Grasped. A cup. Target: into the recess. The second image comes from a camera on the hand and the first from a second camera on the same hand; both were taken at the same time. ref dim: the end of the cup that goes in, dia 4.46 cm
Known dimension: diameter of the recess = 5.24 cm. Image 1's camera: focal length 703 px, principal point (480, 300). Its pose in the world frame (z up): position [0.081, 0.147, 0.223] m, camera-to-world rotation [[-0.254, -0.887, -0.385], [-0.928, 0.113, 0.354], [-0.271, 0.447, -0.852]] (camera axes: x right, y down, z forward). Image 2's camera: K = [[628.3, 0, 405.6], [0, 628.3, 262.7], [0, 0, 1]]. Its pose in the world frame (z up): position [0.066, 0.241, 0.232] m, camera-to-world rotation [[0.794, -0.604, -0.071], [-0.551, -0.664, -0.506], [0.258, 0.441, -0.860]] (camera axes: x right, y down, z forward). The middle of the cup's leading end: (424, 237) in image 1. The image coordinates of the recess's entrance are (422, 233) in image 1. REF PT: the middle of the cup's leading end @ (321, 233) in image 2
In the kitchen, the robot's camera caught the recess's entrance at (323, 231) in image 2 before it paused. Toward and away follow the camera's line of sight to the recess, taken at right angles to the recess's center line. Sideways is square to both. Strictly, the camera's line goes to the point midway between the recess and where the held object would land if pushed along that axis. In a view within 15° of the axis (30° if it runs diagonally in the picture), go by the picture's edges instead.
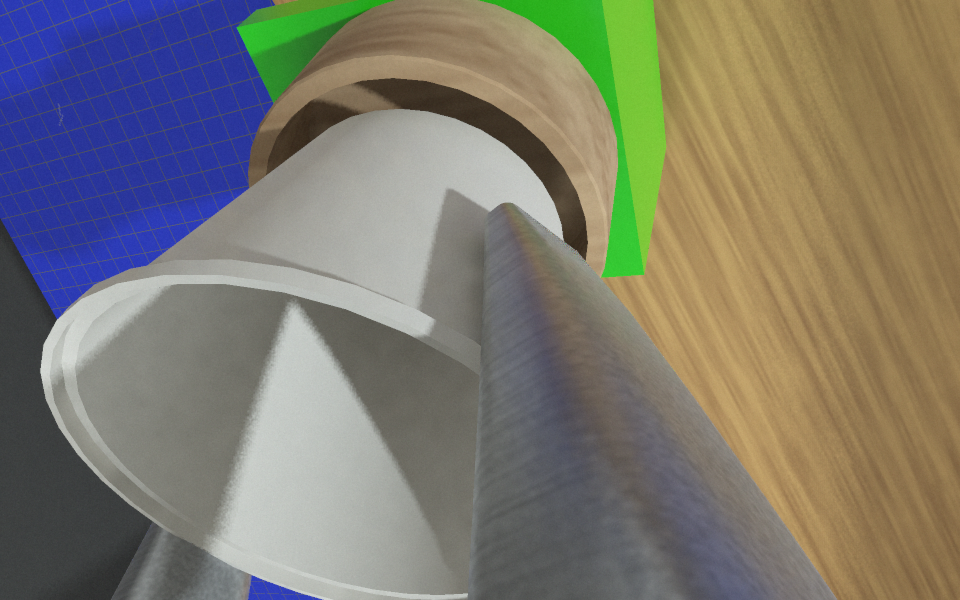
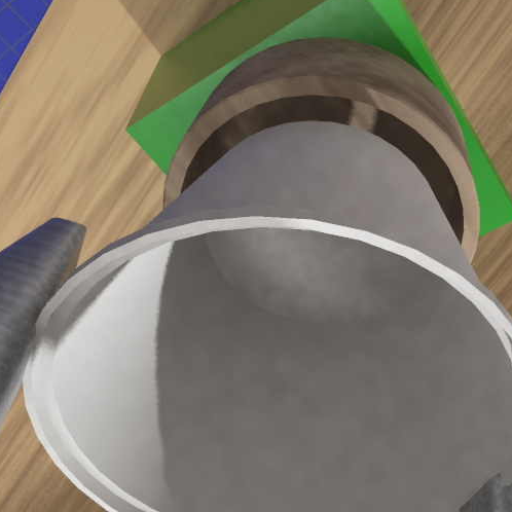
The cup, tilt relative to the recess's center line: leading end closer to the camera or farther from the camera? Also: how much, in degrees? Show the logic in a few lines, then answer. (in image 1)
If it were straight, the cup would be seen about 42° from end-on
It's seen about 42° from end-on
Its back end leans 42 - 42 = 0°
Answer: 0 degrees
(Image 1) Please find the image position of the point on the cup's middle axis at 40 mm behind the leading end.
(336, 441)
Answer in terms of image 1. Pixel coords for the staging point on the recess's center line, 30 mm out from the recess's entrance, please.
(360, 374)
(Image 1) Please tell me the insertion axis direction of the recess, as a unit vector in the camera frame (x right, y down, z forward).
[0.21, -0.67, 0.71]
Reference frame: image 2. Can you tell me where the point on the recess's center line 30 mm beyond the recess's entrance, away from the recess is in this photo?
(306, 340)
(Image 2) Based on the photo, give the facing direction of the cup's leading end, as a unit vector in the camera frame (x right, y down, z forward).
[-0.02, -0.58, 0.82]
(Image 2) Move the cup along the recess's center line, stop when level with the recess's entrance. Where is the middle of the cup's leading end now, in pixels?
(321, 233)
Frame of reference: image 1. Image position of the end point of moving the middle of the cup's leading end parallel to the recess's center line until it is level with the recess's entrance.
(424, 236)
